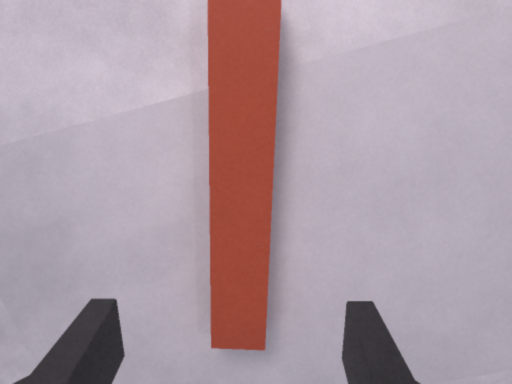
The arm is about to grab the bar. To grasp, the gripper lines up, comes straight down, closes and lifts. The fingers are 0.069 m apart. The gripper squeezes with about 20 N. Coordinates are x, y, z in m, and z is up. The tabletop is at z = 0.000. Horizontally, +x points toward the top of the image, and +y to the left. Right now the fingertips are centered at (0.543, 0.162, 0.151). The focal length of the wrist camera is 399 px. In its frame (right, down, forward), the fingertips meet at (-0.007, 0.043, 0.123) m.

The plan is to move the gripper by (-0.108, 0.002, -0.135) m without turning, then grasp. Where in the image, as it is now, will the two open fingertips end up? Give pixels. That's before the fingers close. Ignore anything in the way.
(199, 328) and (295, 329)

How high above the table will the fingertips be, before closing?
0.016 m

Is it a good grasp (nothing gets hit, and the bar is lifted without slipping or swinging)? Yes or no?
Yes

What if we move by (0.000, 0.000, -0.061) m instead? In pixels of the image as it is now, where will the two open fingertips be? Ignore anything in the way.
(166, 240) and (318, 241)

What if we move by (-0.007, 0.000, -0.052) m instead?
(162, 262) and (320, 264)
